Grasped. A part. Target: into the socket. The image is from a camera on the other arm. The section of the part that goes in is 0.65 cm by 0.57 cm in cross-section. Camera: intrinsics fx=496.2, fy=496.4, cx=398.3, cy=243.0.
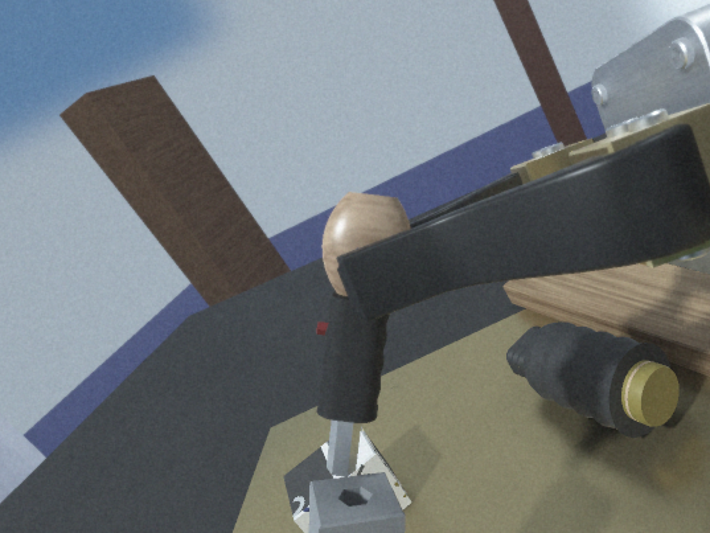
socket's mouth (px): (355, 496)
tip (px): (340, 469)
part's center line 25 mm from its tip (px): (353, 358)
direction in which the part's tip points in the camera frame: [-0.12, 0.99, 0.10]
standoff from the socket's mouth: 1.9 mm
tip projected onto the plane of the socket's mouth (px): (340, 477)
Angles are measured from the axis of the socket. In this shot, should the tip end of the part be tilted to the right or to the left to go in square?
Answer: It should be tilted to the right.
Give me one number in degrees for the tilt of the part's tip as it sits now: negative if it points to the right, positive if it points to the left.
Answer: +5°
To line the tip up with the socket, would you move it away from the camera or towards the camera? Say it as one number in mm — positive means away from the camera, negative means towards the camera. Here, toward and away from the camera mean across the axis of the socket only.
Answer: -7.1
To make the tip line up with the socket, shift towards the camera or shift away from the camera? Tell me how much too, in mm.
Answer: 7.1 mm towards
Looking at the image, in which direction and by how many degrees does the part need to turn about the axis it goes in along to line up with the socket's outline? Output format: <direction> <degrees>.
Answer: counterclockwise 16
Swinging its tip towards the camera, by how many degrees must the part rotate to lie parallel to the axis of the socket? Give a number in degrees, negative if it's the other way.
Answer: 1
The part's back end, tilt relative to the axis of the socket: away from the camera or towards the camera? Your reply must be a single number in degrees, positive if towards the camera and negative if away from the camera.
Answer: 1
